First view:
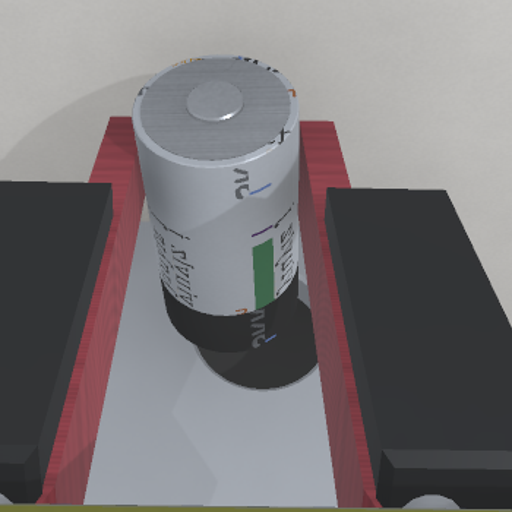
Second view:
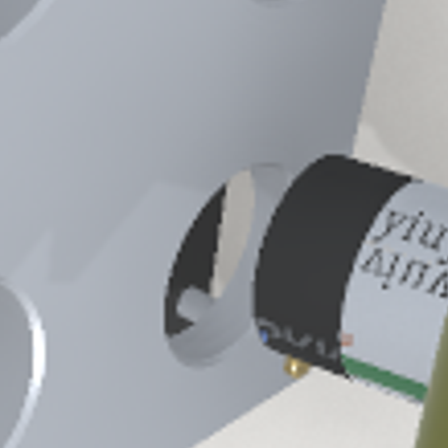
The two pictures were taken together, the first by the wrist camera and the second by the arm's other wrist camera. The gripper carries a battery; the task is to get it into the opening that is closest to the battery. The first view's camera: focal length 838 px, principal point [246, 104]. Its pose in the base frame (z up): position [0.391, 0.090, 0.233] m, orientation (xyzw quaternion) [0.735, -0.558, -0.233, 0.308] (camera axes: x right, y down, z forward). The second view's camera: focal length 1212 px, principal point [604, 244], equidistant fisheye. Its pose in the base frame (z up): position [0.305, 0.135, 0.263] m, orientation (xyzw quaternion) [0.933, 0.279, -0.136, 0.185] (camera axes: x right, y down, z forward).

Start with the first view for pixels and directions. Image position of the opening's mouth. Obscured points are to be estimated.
[261, 323]
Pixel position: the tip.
[231, 294]
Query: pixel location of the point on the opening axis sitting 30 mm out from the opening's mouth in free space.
[268, 236]
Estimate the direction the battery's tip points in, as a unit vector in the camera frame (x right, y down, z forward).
[0.04, 0.74, 0.67]
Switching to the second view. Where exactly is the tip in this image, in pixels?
[307, 252]
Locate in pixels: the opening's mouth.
[236, 266]
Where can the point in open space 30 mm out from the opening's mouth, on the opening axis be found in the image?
[431, 359]
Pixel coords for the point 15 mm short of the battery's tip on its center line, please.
[413, 289]
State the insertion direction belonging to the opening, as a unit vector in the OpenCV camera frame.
[-0.90, -0.37, 0.25]
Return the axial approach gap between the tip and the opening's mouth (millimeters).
10.1 mm
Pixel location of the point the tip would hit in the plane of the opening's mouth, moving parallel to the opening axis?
[244, 223]
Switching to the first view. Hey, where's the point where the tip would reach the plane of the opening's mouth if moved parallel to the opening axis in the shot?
[230, 321]
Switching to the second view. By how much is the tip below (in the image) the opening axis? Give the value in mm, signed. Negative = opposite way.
-5.5
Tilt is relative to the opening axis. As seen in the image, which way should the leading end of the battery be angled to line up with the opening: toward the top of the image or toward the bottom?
top
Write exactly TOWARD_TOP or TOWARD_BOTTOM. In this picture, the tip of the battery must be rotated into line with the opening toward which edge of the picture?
TOWARD_TOP
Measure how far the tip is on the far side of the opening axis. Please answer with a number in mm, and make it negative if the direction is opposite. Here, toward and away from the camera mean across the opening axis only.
-2.9
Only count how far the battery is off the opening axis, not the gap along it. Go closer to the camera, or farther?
Farther.
